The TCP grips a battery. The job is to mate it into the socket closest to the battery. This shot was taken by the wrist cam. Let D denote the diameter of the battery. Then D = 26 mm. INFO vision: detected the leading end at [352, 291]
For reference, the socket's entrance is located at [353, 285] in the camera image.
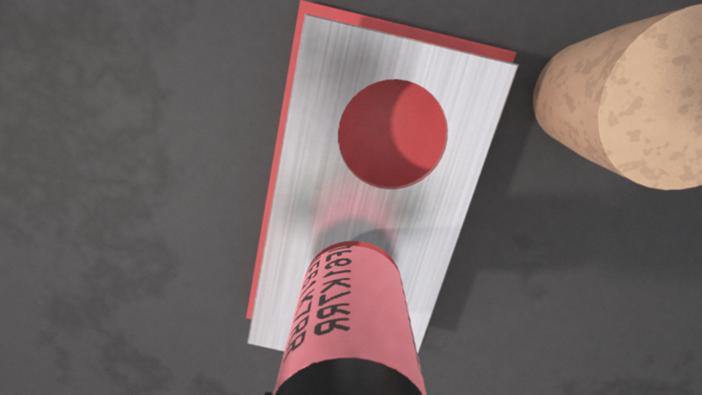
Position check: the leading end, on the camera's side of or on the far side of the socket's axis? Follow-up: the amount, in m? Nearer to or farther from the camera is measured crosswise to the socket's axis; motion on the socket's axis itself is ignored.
Camera's side, 0.0038 m

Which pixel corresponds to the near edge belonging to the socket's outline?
[354, 240]

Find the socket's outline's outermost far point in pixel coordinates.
[351, 326]

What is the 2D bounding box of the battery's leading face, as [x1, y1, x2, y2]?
[302, 245, 402, 333]

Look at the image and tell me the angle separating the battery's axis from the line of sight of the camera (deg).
31°

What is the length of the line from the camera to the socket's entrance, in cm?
11.3 cm

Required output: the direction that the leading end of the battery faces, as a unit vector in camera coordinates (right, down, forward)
[0.03, -0.32, 0.95]

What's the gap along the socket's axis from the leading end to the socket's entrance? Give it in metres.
0.0097 m

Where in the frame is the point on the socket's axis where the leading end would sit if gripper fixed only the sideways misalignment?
[352, 304]

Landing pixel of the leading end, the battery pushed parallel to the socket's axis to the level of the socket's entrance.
[353, 273]
